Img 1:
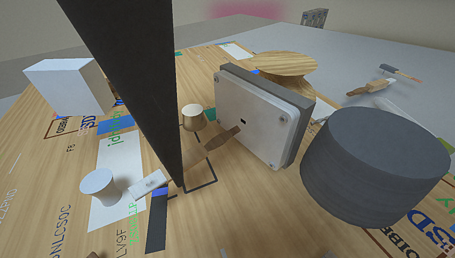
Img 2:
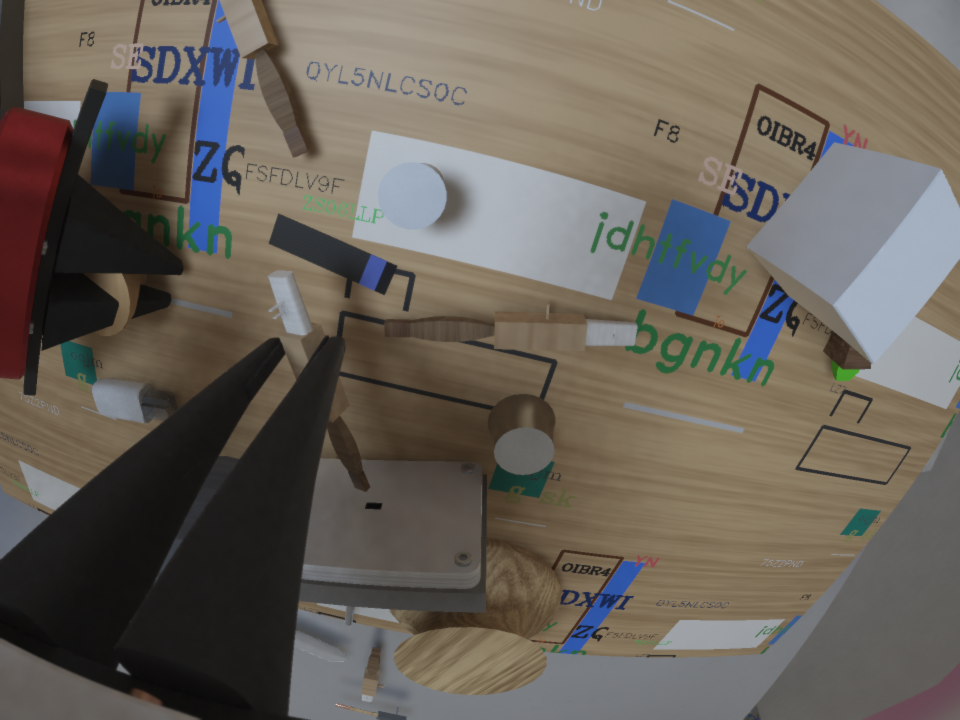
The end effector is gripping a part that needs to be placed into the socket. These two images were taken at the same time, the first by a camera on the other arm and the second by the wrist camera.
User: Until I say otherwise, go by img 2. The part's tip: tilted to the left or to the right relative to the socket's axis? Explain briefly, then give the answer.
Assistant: Tip at (362, 487)
50 mm back along its center line: (318, 380)
If it were straight, that would be at (340, 369)
The difference has a component of 23.5 px to the left
At about 3.14 px/mm, that's 23.5 / 3.14 = 7.5 mm
Its tail end leans asin(7.5 / 50) = 9° that way, so its tip points to the right
Answer: right

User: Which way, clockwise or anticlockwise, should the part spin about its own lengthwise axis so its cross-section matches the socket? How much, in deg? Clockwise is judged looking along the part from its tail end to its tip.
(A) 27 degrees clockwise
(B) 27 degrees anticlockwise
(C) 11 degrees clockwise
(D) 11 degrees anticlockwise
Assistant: B

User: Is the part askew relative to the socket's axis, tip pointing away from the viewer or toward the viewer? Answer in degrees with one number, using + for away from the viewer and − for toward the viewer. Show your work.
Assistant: If it were straight, the part would be seen about 49° from end-on
It's seen about 46° from end-on
Its tail end leans 49 - 46 = 3° toward the viewer, so its tip points away from the viewer
Answer: 3

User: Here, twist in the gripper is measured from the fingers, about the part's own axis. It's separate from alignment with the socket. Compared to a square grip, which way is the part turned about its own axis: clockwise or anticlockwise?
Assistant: clockwise

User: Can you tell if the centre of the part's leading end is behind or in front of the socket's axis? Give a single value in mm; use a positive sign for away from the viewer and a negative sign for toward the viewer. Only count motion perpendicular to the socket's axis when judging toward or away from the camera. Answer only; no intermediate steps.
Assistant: 2.2

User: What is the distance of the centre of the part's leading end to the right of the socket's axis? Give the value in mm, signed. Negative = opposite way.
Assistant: -2.6

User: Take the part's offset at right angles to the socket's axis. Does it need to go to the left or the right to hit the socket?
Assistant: right
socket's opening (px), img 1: (243, 121)
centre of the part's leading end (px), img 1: (238, 128)
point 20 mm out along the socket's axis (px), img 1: (224, 131)
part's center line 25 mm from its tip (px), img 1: (216, 142)
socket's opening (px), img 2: (373, 505)
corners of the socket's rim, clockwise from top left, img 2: (367, 502), (381, 503), (380, 509), (365, 508)
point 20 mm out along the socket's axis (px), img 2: (365, 465)
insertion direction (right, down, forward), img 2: [0.02, 0.88, 0.47]
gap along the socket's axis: 8.1 mm
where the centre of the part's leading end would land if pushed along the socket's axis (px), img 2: (366, 503)
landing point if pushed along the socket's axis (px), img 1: (245, 124)
